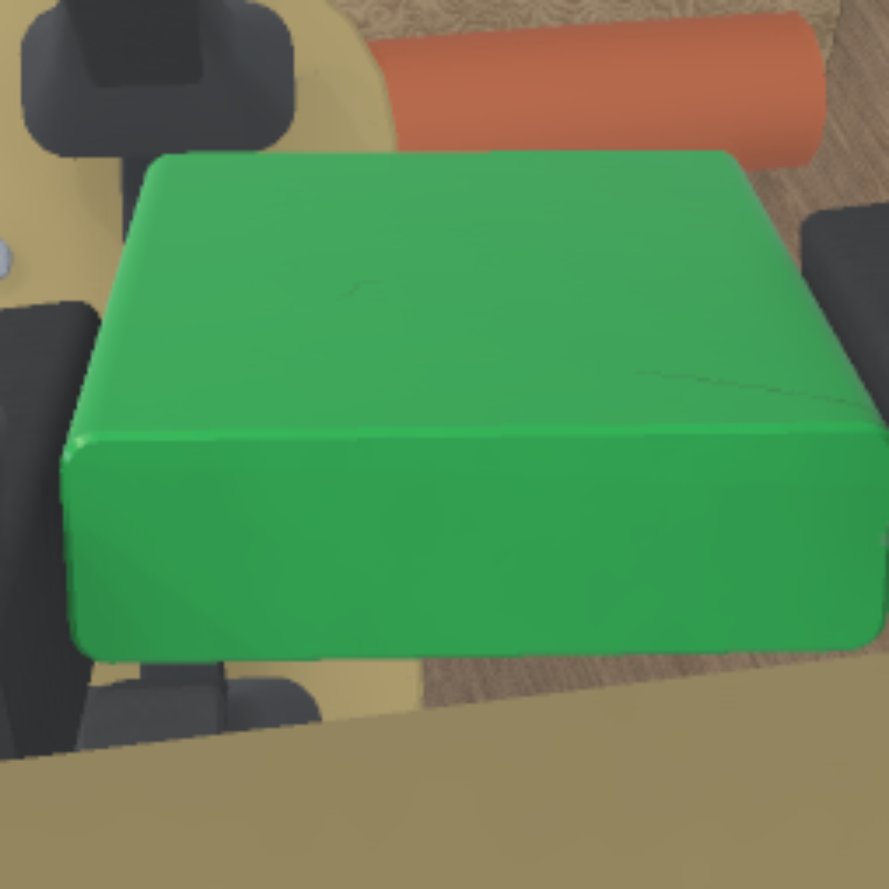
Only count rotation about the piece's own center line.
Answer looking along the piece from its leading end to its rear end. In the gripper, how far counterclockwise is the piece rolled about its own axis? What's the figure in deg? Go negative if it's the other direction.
7
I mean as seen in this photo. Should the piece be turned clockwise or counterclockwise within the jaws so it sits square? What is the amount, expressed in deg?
counterclockwise, 7°
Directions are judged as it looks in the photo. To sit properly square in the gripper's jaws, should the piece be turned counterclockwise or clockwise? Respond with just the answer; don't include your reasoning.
counterclockwise
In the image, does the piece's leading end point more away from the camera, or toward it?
away
